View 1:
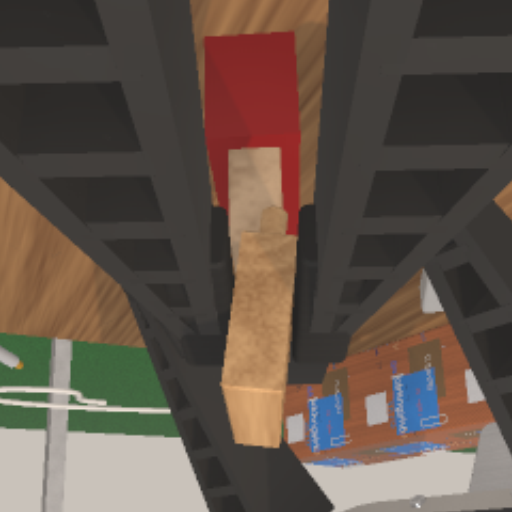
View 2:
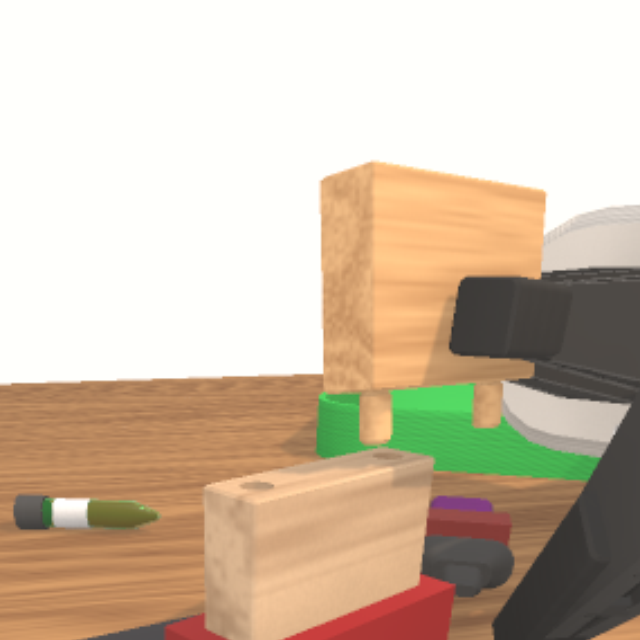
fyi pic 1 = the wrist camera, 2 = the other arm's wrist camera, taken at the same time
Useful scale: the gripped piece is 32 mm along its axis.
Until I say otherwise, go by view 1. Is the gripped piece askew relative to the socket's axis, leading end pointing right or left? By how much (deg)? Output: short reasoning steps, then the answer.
Leading end at (274, 250)
30 mm back along its center line: (256, 408)
If it were straight, that would be at (281, 410)
The difference has a component of 24.9 px left
At about 5.91 px/mm, that's 24.9 / 5.91 = 4.2 mm
Its tail end leans asin(4.2 / 30) = 8° that way, so its leading end points right
So: right, 8°

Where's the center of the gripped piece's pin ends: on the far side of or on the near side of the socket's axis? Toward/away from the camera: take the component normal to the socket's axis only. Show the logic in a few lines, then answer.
View 1: leading end at (274, 250), socket at (261, 282)
View 2: leading end at (434, 435), socket at (327, 469)
Let g be the gap along the axis, d the offset away from view 1's camera, and s the offset to the right in view 1
s ≈ 2.9 mm
In view 1 it looks -5.6 mm out along the axis: 0.91 g + 0.4 d = -5.6
In view 2 it looks 15.7 mm across the axis (right is positive): -0.68 d + 0.74 s = 15.7
Solving: g = 2.6 mm, d = -19.9 mm
So: near side

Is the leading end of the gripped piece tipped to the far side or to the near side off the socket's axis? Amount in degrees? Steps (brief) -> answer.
If it were straight, the gripped piece would be seen about 64° from end-on
It's seen about 62° from end-on
Its tail end leans 64 - 62 = 2° to the near side, so its leading end points to the far side
So: far side, 2°
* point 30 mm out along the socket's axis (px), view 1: (266, 421)
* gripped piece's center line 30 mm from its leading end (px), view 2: (441, 204)
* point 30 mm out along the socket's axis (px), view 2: (342, 218)
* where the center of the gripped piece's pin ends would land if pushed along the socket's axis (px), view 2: (432, 453)
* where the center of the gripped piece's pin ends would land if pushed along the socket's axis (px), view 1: (274, 237)

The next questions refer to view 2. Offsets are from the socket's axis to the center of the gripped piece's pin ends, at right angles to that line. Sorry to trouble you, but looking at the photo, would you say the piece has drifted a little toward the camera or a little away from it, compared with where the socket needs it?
away

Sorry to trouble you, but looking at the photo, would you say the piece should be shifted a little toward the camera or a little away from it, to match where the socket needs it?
toward
